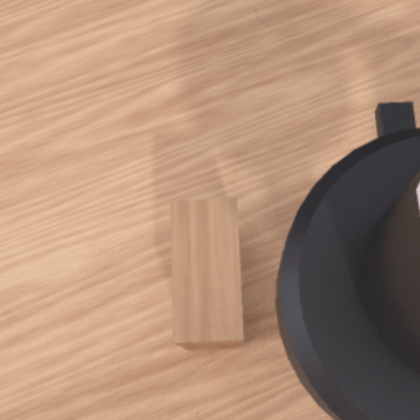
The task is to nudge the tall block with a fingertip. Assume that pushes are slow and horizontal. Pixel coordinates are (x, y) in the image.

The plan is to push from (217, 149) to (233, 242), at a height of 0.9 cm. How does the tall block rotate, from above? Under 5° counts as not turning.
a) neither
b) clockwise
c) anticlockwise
b
